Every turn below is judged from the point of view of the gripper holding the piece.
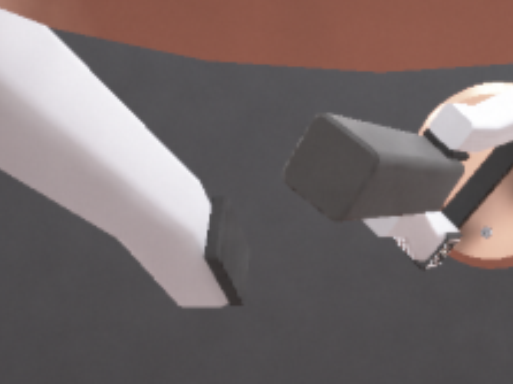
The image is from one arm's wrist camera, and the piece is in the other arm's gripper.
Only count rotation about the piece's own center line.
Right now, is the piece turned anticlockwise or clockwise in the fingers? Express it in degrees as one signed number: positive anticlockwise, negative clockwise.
-6
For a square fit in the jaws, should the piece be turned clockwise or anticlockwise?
Anticlockwise
